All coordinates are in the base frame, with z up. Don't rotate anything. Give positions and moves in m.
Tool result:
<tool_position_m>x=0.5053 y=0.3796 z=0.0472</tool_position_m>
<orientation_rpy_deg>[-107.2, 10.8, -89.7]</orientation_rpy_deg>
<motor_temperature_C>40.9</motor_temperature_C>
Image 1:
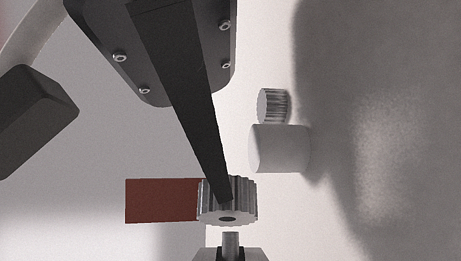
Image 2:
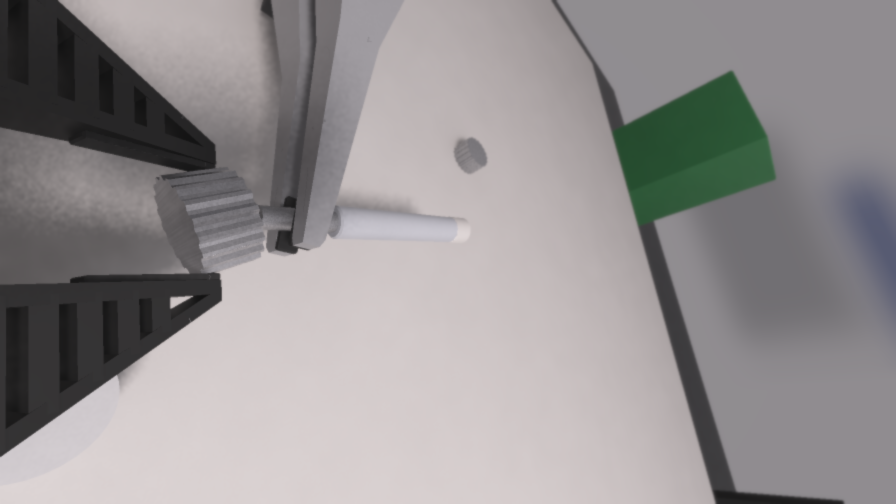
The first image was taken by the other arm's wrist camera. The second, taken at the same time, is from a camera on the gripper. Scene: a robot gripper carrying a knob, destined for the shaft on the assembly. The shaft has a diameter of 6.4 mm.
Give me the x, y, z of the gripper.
x=0.5053 y=0.3796 z=0.0472
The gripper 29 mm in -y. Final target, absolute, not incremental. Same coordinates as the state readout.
x=0.5053 y=0.3506 z=0.0472
